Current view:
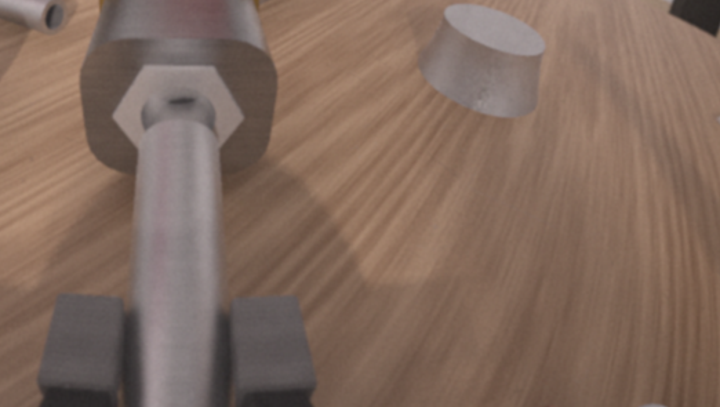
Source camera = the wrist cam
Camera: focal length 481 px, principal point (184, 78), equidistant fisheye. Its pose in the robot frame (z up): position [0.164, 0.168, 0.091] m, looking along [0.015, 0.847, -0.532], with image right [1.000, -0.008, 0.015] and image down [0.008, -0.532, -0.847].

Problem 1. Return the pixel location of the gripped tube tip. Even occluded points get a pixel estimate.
(178, 148)
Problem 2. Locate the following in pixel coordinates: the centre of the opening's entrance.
(178, 118)
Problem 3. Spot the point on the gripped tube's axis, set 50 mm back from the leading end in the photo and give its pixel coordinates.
(176, 398)
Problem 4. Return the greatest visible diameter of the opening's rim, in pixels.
75 px
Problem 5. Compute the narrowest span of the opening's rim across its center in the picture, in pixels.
60 px
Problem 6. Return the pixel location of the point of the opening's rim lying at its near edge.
(178, 86)
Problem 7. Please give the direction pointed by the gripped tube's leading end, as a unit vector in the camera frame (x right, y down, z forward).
[0.00, -0.62, 0.79]
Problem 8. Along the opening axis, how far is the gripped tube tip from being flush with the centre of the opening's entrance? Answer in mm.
10.2 mm
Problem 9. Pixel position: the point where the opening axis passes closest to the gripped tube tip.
(178, 148)
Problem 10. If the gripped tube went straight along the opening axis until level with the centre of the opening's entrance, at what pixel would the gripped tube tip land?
(179, 118)
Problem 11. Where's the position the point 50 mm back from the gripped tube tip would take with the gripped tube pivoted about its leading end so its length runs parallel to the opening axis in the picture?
(178, 387)
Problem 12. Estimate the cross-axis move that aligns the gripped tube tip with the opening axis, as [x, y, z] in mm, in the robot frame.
[-0.1, 0.0, -0.1]
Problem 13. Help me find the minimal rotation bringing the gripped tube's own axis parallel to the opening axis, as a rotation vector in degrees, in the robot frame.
[-6, 0, 0]
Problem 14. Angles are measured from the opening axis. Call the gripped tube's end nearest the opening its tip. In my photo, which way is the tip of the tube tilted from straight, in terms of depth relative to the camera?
Toward the camera
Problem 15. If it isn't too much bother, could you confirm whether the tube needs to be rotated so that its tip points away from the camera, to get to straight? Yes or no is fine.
Yes
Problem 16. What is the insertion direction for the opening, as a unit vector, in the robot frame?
[0.00, 1.00, 0.00]
